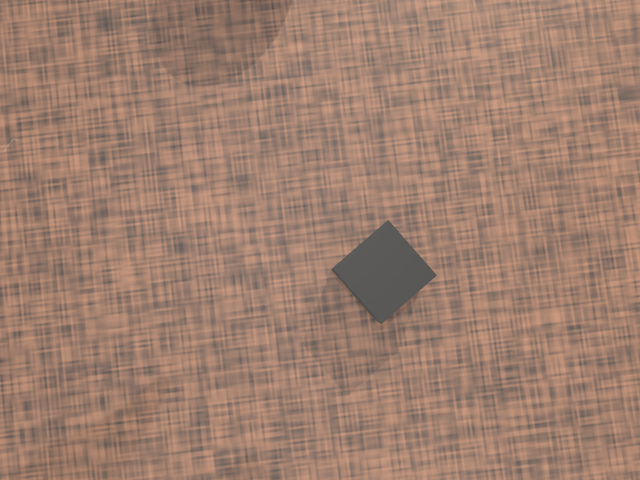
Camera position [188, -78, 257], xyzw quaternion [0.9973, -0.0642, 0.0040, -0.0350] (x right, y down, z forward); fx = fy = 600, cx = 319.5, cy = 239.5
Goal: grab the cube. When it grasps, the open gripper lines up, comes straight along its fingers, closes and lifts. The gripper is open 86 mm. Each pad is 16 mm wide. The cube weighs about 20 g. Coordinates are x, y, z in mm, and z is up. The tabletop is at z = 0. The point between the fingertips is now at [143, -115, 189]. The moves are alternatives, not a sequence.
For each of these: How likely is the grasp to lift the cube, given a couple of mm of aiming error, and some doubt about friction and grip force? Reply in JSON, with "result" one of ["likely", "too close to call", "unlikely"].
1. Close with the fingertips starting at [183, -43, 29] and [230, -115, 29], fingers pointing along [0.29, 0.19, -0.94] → {"result": "too close to call"}
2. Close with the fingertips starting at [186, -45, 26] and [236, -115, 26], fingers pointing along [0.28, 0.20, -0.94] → {"result": "likely"}
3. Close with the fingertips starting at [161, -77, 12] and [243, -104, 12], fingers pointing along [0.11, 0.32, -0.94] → {"result": "unlikely"}
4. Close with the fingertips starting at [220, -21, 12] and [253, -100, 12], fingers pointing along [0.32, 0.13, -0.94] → {"result": "unlikely"}
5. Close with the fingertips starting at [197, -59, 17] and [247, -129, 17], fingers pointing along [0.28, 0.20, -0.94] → {"result": "likely"}
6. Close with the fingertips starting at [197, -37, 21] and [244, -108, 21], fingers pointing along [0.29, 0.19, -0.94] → {"result": "likely"}
